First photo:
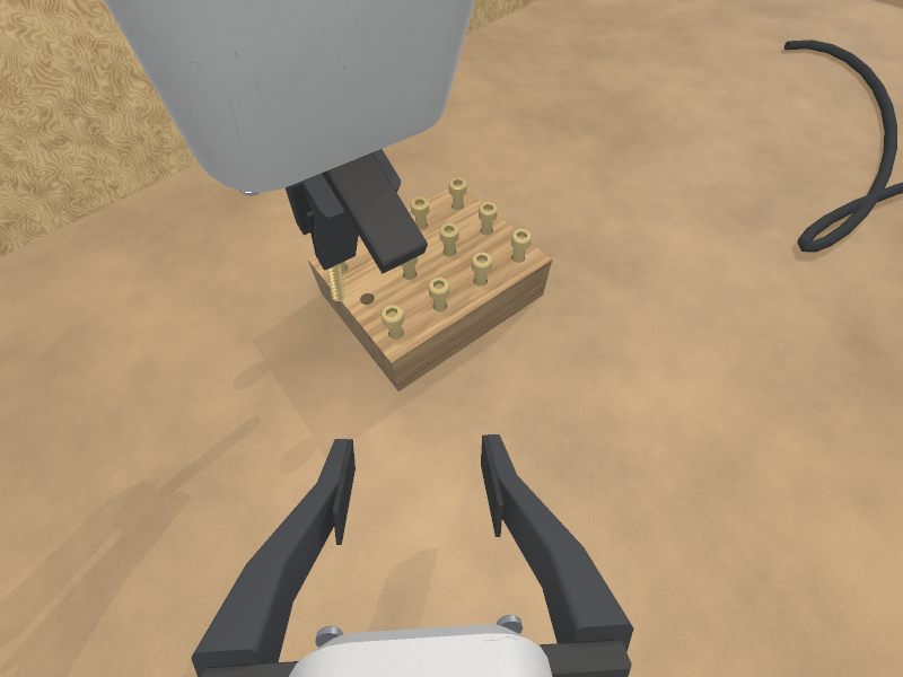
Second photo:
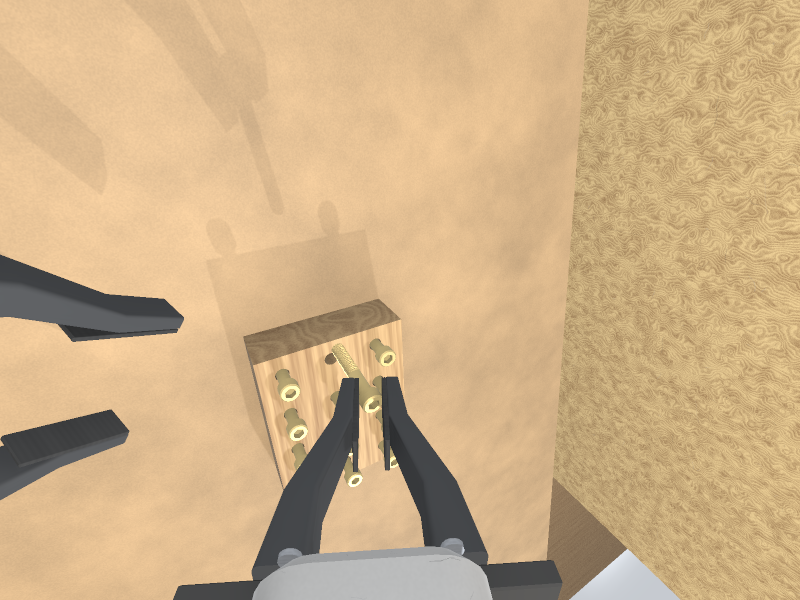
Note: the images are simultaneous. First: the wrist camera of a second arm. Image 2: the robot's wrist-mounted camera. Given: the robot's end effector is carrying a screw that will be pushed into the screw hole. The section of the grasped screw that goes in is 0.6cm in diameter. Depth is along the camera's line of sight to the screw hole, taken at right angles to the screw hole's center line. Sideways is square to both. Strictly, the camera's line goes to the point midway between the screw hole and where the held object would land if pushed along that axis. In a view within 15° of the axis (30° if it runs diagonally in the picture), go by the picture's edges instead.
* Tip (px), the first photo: (338, 297)
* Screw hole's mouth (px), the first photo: (367, 298)
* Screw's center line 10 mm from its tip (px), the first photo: (336, 280)
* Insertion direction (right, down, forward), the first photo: [0.01, 0.55, 0.84]
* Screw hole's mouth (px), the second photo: (331, 358)
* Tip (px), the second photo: (337, 348)
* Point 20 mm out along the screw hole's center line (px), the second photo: (346, 381)
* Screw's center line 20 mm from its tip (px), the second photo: (355, 376)
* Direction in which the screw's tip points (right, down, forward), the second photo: [-0.50, -0.50, 0.71]
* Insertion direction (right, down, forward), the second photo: [-0.48, -0.38, 0.79]
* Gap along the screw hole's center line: 10.0 mm
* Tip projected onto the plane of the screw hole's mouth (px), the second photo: (330, 337)
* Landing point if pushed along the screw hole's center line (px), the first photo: (343, 310)
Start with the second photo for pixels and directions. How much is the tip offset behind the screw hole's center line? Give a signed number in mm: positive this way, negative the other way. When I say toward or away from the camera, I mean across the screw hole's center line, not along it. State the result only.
-11.0
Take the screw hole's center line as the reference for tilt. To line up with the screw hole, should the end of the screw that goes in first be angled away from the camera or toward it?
away
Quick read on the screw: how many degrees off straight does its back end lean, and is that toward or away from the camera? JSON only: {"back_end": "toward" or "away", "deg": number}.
{"back_end": "away", "deg": 8.6}
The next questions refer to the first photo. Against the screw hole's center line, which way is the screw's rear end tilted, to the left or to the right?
Right
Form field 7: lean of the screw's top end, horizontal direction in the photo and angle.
Right, 7.7°
